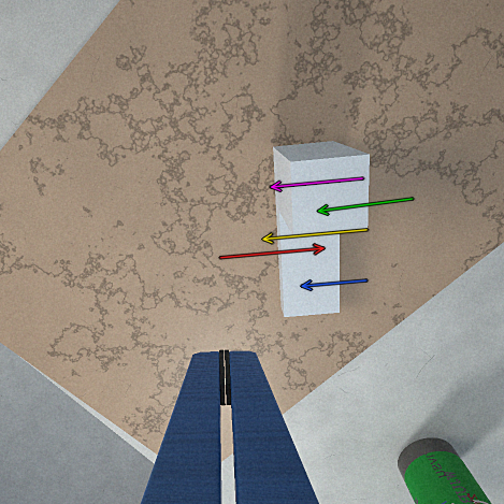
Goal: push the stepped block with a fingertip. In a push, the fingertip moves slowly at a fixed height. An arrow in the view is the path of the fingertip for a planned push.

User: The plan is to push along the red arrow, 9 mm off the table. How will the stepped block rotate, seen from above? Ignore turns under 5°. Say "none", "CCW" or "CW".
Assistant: CCW

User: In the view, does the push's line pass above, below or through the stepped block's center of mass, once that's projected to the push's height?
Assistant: Below it

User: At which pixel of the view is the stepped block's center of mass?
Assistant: (312, 210)

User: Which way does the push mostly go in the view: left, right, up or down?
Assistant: right

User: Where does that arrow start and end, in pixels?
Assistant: From (220, 257) to (323, 248)
